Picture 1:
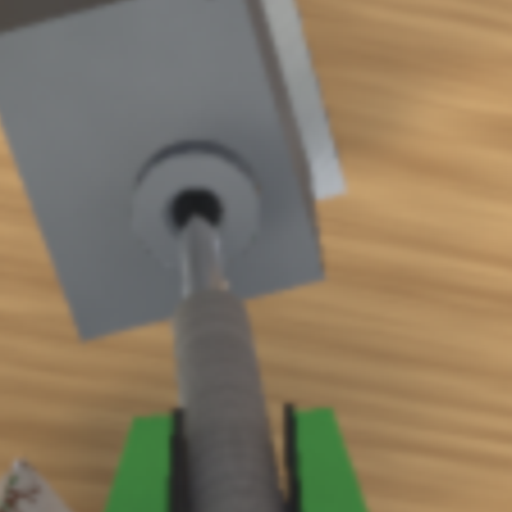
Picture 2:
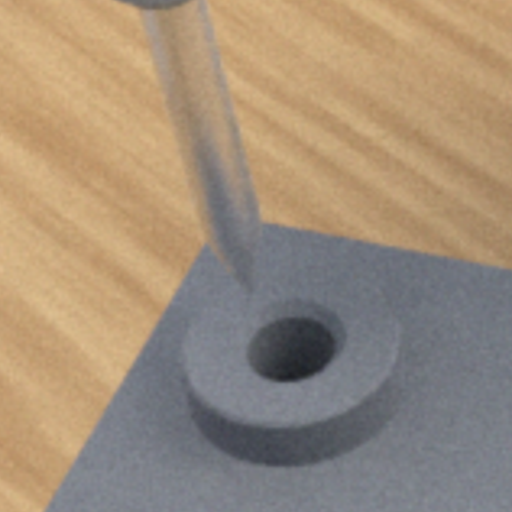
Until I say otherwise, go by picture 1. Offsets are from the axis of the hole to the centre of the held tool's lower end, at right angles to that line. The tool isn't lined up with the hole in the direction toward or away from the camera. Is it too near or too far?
Too near
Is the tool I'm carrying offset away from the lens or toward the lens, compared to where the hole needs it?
It's offset toward the lens.
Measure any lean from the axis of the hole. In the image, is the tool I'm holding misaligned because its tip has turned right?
No
